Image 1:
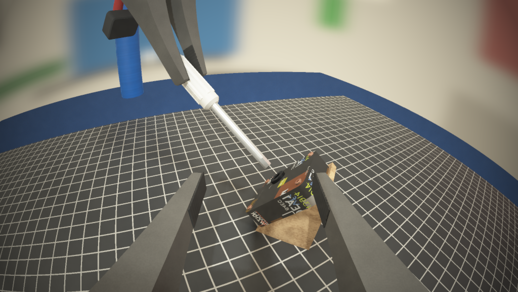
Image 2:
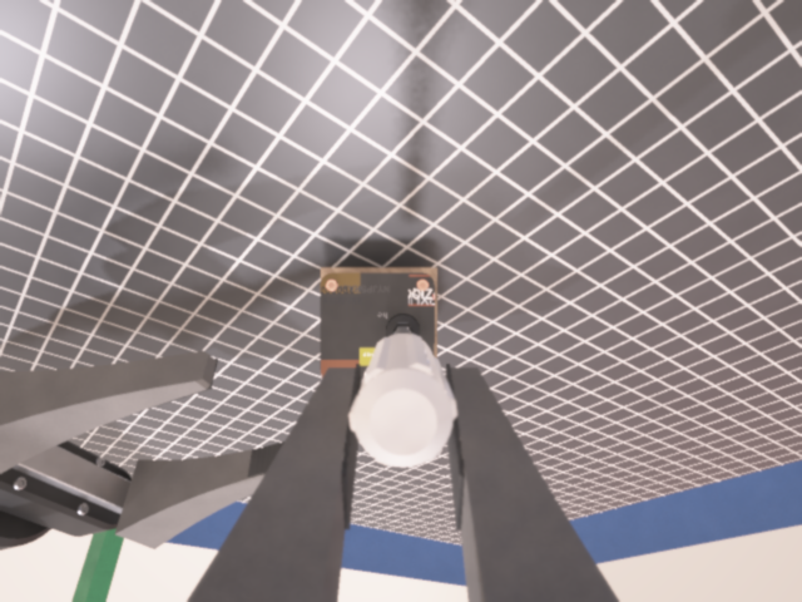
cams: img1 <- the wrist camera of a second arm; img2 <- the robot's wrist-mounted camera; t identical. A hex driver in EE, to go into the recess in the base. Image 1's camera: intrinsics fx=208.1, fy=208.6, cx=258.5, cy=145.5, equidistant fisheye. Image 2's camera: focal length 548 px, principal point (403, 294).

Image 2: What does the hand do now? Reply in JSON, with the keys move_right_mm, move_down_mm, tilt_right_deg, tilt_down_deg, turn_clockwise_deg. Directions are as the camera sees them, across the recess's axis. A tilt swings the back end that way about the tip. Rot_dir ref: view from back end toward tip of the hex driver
{"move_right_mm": 0.0, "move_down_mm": -0.1, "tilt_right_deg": 0, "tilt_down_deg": 0, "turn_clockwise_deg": 0}
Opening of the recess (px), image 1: (276, 176)
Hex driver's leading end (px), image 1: (268, 166)
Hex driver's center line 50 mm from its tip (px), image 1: (231, 125)
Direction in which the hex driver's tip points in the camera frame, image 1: [0.66, 0.74, 0.07]
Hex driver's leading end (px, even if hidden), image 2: (403, 334)
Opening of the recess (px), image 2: (403, 331)
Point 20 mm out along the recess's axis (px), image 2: (403, 336)
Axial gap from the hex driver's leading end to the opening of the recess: 12.2 mm
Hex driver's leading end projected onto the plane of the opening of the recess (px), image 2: (403, 331)
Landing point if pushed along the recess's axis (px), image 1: (276, 176)
